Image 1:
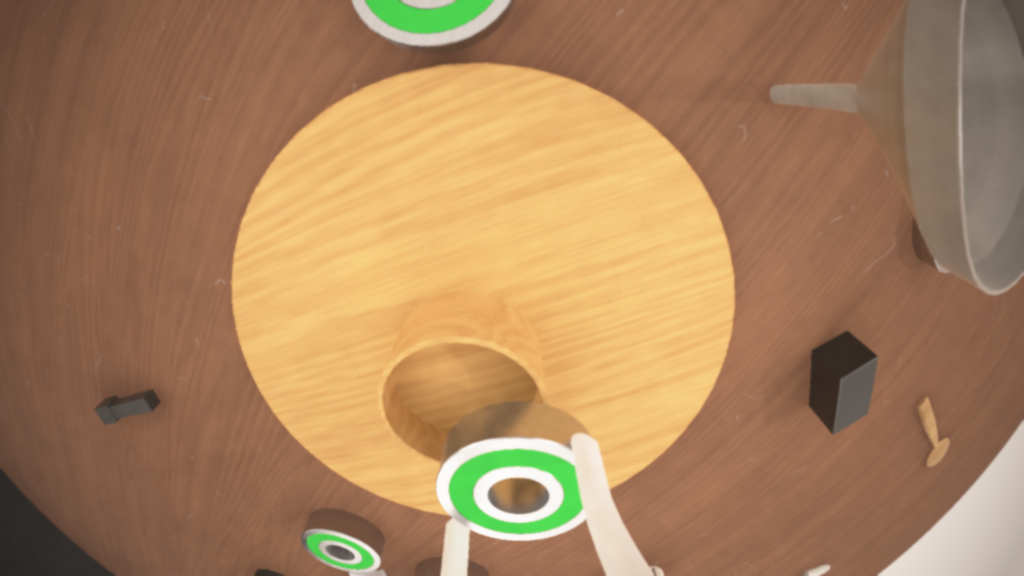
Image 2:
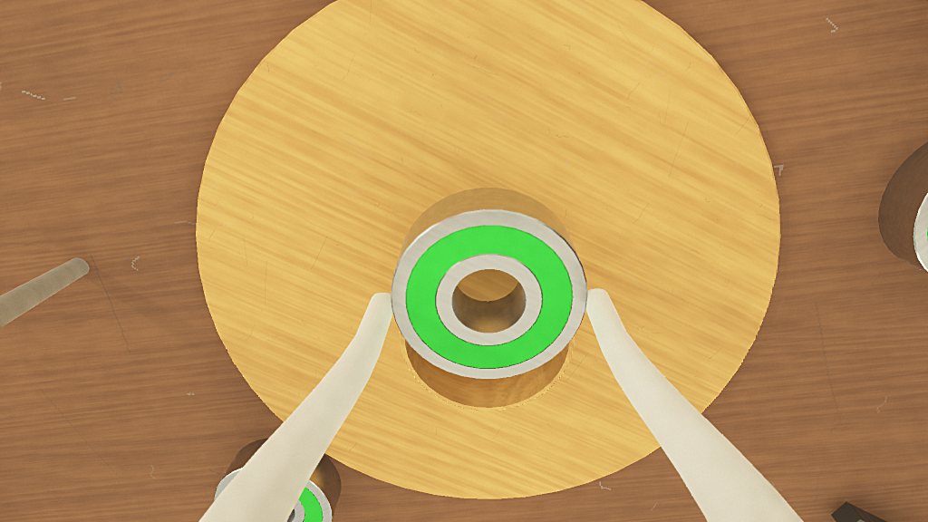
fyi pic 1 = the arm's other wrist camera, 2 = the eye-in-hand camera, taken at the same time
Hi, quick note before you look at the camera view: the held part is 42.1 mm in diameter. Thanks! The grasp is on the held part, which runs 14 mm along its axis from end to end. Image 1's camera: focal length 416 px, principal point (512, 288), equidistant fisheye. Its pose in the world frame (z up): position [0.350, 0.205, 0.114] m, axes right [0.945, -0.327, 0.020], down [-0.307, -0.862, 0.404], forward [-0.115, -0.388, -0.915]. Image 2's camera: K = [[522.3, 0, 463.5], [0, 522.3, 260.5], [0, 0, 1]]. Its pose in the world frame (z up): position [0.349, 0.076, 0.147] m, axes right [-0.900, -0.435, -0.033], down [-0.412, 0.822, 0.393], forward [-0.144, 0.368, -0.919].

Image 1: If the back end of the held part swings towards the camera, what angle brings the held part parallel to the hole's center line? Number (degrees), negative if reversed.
-1
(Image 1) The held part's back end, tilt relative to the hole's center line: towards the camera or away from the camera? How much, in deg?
1° towards
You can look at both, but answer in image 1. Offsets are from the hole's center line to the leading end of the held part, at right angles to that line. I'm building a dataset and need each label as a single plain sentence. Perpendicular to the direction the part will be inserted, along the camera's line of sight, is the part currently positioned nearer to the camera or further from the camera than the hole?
It is positioned further from the camera.
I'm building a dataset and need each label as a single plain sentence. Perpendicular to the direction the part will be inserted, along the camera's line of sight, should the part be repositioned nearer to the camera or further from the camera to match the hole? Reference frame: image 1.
It should be repositioned nearer to the camera.
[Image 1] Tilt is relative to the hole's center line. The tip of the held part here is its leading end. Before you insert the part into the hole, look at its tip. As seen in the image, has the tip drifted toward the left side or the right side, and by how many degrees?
The right side, 3 degrees
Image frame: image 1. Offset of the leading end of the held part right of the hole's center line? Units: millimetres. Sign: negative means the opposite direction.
+16.0
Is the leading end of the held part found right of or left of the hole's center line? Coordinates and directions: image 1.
Right
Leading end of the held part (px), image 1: (519, 459)
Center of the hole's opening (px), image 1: (461, 411)
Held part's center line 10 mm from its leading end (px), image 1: (518, 486)
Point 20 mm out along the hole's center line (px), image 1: (455, 467)
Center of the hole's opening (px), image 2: (486, 341)
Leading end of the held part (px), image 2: (487, 272)
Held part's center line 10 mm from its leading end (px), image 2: (488, 293)
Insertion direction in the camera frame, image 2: [0.03, -0.39, 0.92]
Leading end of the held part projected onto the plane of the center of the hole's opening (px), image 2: (486, 265)
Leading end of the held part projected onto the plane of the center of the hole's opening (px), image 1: (519, 450)
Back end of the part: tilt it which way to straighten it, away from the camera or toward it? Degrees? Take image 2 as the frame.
Toward the camera, 4°
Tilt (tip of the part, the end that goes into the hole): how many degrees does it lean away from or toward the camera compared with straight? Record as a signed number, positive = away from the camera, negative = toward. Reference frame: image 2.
-4°
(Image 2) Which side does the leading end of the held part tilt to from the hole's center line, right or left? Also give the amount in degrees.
1° left
